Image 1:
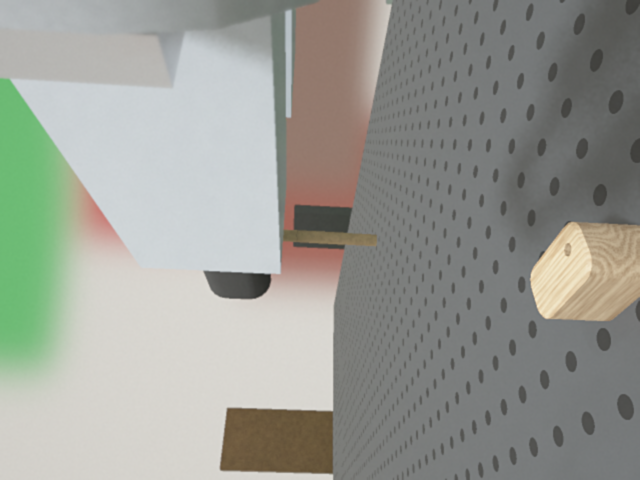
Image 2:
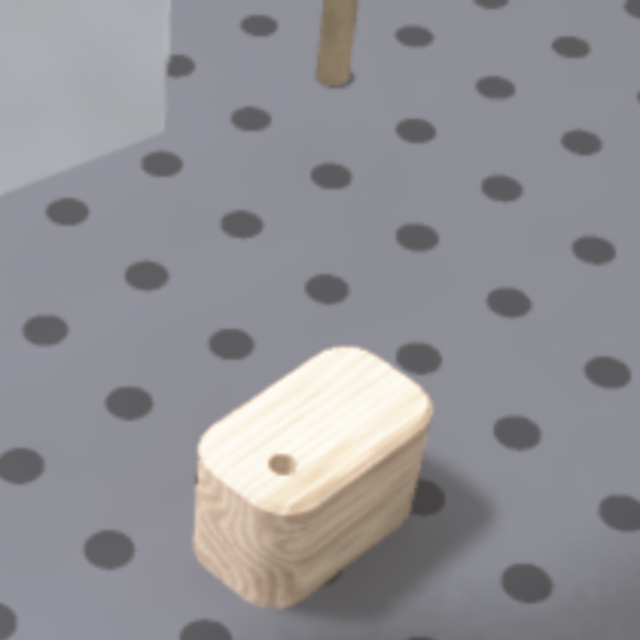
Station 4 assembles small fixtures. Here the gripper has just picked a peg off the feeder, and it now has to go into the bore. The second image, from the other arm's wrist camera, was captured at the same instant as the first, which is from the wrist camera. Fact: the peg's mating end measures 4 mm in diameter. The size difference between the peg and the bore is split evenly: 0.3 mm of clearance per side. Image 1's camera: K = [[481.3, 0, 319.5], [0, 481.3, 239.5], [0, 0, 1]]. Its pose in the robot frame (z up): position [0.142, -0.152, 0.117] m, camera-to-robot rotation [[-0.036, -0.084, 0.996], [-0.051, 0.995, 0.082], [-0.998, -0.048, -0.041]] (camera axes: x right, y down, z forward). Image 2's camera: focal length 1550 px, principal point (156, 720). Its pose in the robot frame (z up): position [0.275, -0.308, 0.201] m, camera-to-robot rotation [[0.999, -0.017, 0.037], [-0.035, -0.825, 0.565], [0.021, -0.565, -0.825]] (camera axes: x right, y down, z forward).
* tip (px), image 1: (376, 240)
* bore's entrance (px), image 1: (567, 249)
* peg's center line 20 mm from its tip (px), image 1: (317, 237)
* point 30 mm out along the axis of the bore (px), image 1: (482, 245)
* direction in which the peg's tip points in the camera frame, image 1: [1.00, 0.05, 0.05]
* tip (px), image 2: (332, 75)
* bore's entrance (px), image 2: (283, 463)
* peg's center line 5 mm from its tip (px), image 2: (336, 37)
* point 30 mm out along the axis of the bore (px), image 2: (302, 313)
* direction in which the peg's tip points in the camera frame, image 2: [-0.01, 0.56, 0.83]
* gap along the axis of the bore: 67 mm
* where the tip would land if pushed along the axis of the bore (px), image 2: (283, 463)
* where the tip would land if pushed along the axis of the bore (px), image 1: (567, 249)
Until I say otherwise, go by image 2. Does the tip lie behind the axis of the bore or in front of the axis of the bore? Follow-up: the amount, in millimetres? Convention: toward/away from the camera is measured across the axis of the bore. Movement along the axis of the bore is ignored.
0 mm
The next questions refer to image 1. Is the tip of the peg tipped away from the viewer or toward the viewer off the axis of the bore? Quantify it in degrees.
0 deg
